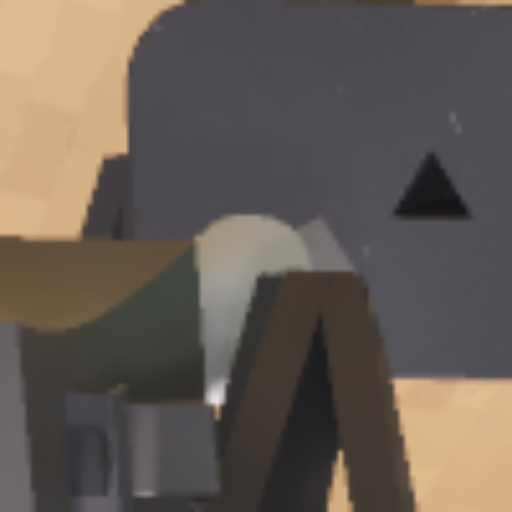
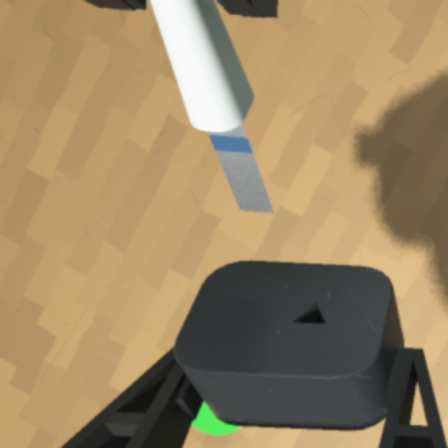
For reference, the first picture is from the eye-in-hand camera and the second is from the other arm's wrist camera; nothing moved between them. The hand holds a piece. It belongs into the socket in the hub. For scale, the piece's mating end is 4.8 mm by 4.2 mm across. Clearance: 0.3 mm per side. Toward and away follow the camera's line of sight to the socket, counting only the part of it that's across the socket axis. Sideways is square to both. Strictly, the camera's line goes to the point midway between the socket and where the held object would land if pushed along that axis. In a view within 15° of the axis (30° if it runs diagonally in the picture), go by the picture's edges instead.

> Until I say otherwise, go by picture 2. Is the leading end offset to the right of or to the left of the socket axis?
left
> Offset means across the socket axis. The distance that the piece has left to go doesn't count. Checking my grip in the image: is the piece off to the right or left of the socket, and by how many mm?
Left, 1.4 mm
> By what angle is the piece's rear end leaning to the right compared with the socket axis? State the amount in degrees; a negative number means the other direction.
0
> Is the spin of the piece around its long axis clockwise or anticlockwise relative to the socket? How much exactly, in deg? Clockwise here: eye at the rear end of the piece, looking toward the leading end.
0°
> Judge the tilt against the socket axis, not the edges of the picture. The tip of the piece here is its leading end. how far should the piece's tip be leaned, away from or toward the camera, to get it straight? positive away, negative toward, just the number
-3°
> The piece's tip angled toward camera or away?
away
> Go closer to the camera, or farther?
Farther.
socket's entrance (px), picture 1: (430, 193)
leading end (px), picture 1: (324, 261)
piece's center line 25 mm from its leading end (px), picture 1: (201, 331)
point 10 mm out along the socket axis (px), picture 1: (394, 205)
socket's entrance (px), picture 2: (311, 315)
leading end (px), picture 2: (259, 205)
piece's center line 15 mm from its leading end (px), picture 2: (223, 108)
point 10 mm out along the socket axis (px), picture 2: (296, 273)
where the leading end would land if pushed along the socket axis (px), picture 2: (306, 324)
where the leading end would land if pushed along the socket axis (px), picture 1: (426, 225)
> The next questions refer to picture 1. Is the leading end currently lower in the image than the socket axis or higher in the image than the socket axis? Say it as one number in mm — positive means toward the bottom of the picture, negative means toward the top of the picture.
2.3
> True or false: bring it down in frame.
False
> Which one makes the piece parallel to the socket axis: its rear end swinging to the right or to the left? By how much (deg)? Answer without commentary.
2° left
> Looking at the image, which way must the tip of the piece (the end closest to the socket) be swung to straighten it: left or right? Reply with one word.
right
